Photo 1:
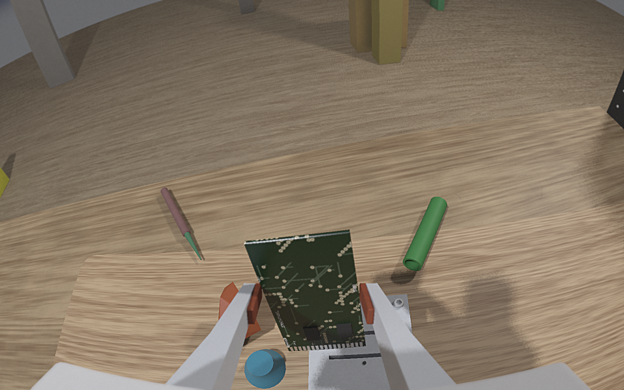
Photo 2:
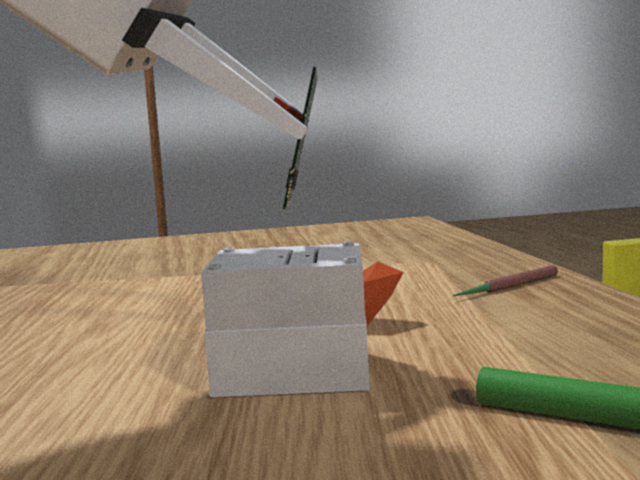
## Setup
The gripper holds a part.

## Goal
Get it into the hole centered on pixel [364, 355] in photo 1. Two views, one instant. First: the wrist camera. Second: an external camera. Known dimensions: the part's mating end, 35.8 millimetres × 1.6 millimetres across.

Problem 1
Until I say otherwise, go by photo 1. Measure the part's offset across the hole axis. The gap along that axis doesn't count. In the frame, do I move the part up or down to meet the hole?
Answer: up
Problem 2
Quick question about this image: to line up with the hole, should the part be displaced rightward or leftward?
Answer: It should be displaced rightward.
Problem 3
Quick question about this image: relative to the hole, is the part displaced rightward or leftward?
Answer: It's displaced leftward.
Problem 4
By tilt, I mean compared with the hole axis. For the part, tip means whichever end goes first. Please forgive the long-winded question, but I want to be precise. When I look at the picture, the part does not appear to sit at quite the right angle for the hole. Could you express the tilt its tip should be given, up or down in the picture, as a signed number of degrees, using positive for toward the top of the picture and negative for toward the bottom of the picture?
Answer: +15°
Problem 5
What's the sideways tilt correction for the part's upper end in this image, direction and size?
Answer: Right, 5°
